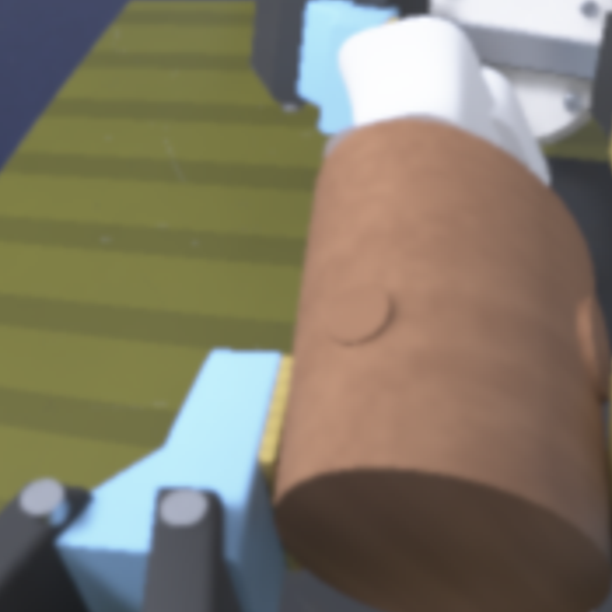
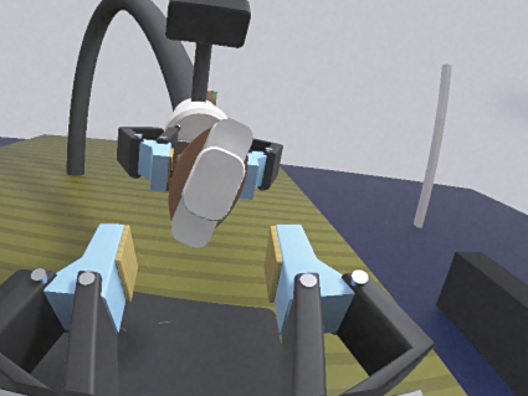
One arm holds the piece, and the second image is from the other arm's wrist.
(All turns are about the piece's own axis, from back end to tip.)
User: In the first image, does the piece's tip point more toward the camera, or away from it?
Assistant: Away
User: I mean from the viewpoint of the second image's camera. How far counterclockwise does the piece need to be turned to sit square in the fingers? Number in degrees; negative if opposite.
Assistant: +18
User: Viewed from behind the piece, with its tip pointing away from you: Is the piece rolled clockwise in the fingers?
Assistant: No
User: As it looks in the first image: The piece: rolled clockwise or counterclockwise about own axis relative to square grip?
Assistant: Counterclockwise
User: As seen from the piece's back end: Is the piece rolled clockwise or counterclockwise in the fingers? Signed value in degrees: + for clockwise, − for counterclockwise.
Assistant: -18
